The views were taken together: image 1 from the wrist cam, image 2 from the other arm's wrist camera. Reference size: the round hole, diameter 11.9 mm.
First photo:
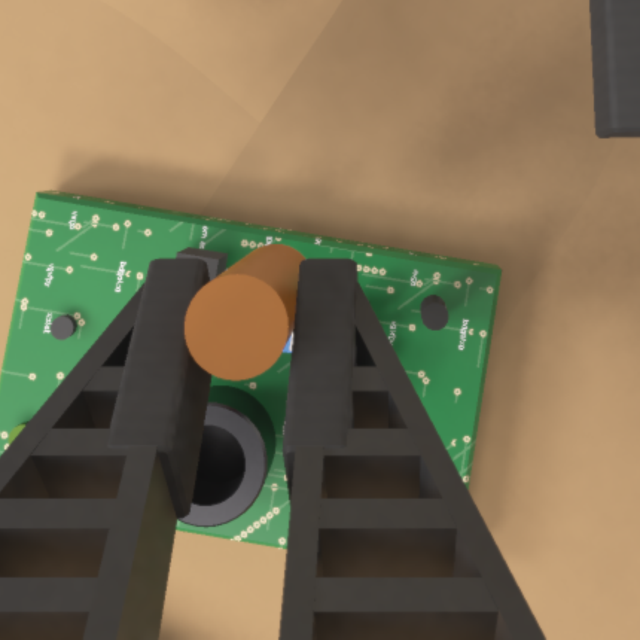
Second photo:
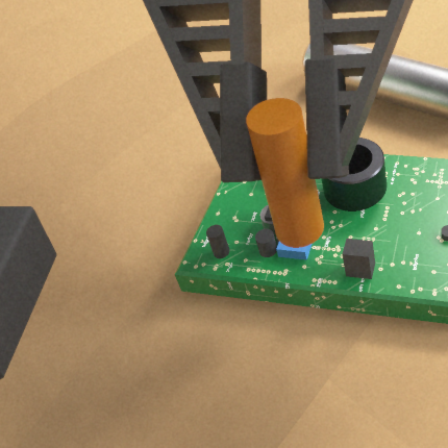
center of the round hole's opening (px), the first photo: (206, 465)
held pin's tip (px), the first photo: (275, 283)
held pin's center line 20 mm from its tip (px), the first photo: (256, 304)
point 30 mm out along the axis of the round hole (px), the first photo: (159, 544)
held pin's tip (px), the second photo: (299, 228)
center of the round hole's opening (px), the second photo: (351, 158)
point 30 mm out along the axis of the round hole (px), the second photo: (338, 72)
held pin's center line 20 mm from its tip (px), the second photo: (286, 169)
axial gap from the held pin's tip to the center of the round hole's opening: 4.5 mm
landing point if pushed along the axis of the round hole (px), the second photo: (302, 240)
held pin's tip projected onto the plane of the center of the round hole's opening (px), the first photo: (278, 279)

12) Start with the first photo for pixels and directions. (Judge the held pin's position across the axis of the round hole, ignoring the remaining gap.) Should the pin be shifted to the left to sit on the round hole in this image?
Yes

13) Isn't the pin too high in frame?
Yes

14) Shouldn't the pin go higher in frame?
No
